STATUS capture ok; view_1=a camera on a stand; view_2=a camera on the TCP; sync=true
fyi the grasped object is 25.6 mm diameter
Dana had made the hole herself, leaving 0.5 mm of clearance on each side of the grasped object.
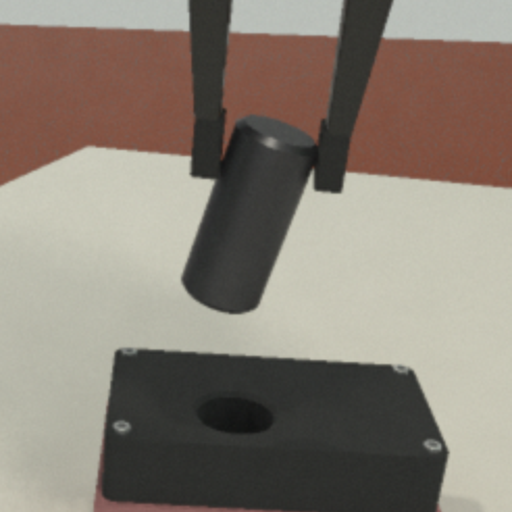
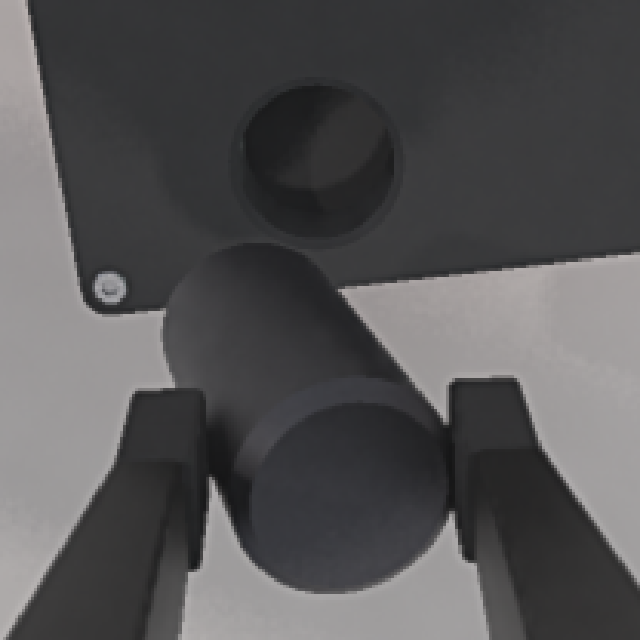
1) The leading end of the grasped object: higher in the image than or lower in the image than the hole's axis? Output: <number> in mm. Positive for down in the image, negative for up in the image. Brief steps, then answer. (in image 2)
Tip at (250, 326), hole at (316, 165)
Gap along the axis ≈ 47.1 mm
Pushed straight in, it lands at (264, 238)
Its miss has a component of 73.1 px down in the image
Scale that way ≈ 5.74 px/mm
Offset = 73.1 / 5.74 = 12.7 mm
So: 12.7

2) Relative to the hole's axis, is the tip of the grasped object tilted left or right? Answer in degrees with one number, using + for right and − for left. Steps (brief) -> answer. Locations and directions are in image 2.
Tip at (250, 326)
50 mm back along its center line: (338, 476)
If it were straight, that would be at (227, 474)
The difference has a component of 110.4 px right
At about 9.22 px/mm, that's 110.4 / 9.22 = 12.0 mm
Its tail end leans asin(12.0 / 50) = 14° that way, so its tip points left
So: -14

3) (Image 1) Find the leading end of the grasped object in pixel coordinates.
(218, 295)

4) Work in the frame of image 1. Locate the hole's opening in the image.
(235, 411)

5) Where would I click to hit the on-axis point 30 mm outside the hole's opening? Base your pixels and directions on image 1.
(244, 332)

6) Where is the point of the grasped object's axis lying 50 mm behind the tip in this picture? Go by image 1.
(273, 147)

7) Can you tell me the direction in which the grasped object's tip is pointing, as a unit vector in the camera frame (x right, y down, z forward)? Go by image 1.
[-0.31, 0.83, 0.45]

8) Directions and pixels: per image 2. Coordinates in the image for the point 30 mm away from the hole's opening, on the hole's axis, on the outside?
(315, 208)

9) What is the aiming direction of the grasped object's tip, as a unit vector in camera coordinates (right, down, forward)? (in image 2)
[-0.24, -0.34, 0.91]

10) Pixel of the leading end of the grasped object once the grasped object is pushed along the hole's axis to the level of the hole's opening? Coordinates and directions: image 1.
(205, 427)
